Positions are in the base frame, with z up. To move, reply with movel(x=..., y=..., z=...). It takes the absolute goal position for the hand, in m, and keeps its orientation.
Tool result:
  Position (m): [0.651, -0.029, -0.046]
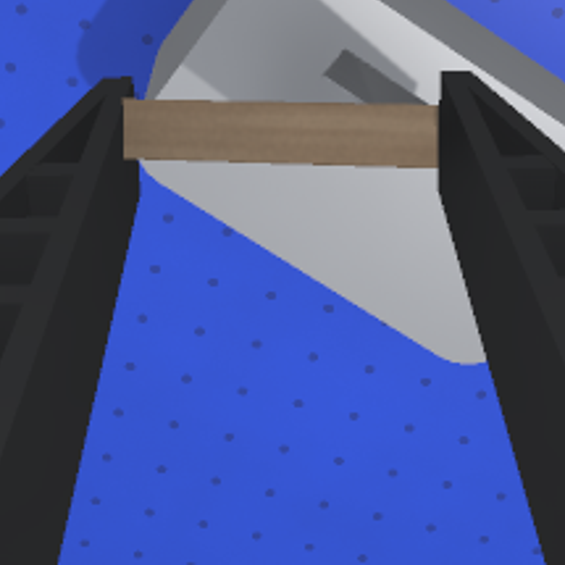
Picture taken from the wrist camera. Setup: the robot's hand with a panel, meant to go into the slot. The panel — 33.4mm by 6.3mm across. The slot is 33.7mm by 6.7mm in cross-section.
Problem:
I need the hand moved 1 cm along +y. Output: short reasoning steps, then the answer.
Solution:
Now at [0.651, -0.029, -0.046]
Move by [0.000, 0.010, 0.000]
x: 0.651 + 0.000 = 0.651
y: -0.029 + 0.010 = -0.019
z: -0.046 + 0.000 = -0.046
Answer: movel(x=0.651, y=-0.019, z=-0.046)

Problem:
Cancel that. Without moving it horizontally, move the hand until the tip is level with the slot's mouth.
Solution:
movel(x=0.651, y=-0.029, z=-0.053)
